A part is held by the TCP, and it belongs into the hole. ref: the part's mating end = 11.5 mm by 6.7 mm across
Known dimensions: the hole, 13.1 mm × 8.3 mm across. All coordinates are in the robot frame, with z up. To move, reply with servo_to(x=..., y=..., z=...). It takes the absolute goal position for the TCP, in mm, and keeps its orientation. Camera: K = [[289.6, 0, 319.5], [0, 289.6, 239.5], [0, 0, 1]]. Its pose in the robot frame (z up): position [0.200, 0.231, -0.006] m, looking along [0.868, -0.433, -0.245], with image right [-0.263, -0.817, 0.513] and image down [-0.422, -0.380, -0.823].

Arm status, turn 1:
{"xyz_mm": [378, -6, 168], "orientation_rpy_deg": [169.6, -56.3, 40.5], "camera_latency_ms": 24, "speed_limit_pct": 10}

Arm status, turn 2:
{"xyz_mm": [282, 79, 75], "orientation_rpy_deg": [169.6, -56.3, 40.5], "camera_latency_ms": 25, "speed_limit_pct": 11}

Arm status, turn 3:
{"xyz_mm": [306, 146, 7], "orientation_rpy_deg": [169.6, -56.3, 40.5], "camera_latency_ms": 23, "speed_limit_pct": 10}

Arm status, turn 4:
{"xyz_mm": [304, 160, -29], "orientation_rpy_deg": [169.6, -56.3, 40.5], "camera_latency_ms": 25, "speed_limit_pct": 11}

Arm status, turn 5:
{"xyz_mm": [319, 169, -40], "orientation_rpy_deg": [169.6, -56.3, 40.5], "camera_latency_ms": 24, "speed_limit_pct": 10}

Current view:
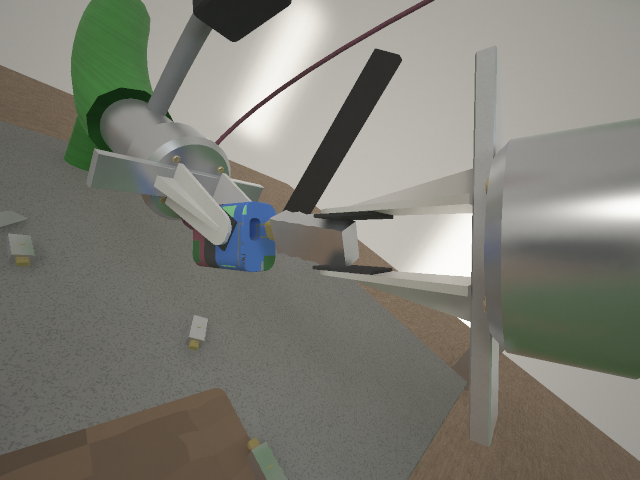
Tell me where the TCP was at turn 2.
[282, 79, 75]
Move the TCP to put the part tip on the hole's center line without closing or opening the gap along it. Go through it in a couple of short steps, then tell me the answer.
Now at [319, 169, -40]
Move by [-1, 2, 0]
x: 319 - 1 = 318
y: 169 + 2 = 171
z: -40 + 0 = -40
So: servo_to(x=318, y=171, z=-40)
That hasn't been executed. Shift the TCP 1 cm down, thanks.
servo_to(x=319, y=169, z=-50)
